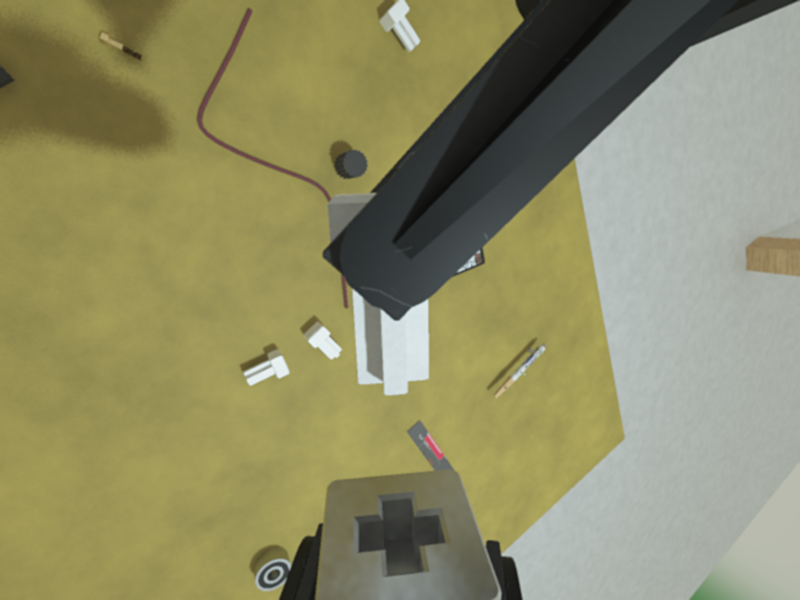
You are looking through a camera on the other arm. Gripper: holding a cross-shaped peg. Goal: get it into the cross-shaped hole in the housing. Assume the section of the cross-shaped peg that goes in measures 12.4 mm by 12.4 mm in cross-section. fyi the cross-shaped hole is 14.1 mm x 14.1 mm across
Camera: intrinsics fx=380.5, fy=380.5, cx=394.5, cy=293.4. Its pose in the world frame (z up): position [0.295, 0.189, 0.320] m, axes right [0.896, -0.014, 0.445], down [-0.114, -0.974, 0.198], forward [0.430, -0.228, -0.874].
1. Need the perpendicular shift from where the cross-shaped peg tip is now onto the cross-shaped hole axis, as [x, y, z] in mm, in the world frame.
[-4.7, -0.5, 10.7]
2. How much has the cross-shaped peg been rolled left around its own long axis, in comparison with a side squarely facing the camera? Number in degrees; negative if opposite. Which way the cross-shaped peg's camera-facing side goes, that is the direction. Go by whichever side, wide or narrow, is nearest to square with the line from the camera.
-4
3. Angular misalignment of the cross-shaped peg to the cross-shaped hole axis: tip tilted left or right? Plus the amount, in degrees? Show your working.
Tip at [393, 378]
10 mm back along its center line: [391, 326]
If it were straight, that would be at [391, 326]
The difference has a component of 0.0 px left
At about 5.76 px/mm, that's 0.0 / 5.76 = 0.0 mm
Its rear end leans asin(0.0 / 10) = 0° that way
Answer: 0 deg
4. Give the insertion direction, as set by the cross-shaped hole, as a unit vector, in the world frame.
[0.03, -1.00, -0.03]
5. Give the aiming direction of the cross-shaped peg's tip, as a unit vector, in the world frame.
[0.03, -1.00, -0.03]
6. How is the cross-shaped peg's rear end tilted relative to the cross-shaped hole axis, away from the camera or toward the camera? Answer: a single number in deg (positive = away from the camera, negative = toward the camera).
0
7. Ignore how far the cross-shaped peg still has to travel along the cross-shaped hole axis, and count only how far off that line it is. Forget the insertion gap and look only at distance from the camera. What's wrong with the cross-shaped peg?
Too far from the camera.
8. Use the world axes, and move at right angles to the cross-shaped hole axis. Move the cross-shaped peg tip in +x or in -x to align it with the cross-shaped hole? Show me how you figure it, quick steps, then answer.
Move right ≈ 0.4 mm, along [0.90, 0.02, 0.43]
Move away from the camera ≈ -11.7 mm, along [0.43, 0.04, -0.90]
x: 0.4 × 0.9 + -11.7 × 0.43 = -4.7 mm
Answer: -x
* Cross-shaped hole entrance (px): [400, 529]
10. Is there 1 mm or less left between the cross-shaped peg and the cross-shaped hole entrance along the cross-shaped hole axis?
No
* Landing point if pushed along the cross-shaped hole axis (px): [396, 477]
